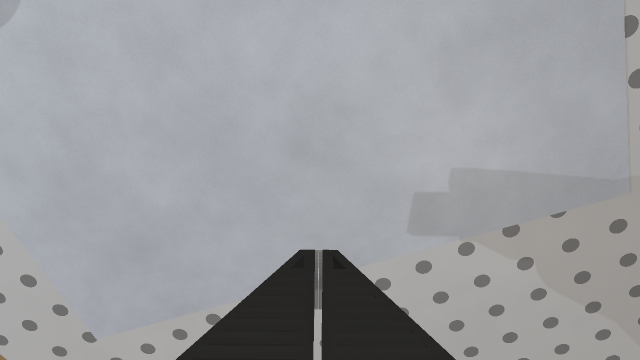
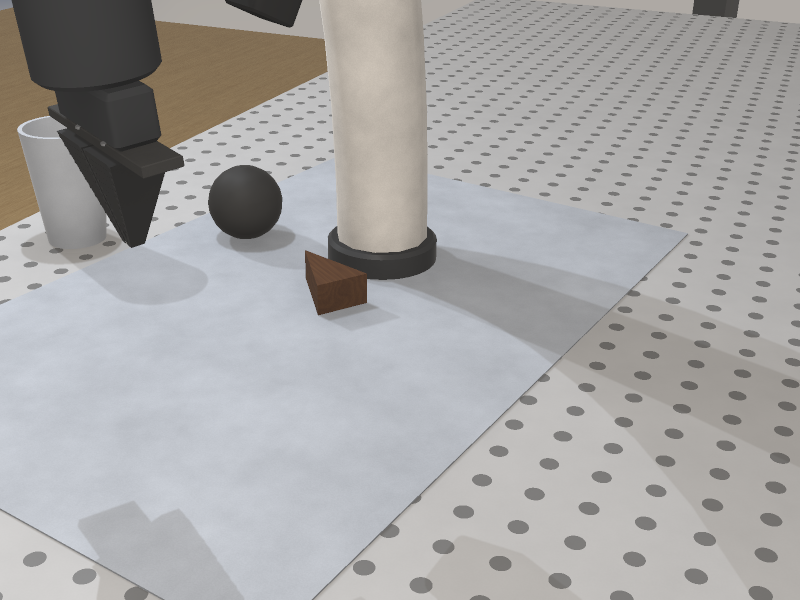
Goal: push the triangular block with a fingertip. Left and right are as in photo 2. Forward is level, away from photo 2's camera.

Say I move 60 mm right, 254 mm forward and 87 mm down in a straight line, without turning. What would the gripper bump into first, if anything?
Nothing
